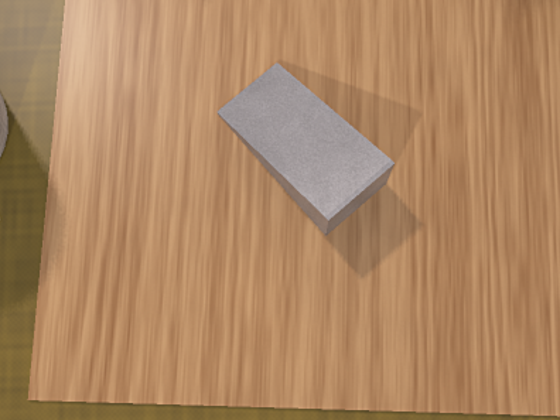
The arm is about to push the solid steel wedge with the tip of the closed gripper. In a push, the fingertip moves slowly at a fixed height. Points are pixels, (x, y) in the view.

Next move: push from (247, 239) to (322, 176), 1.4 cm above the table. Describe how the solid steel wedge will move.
It slides, and turns counterclockwise by about 15° (seen from above).
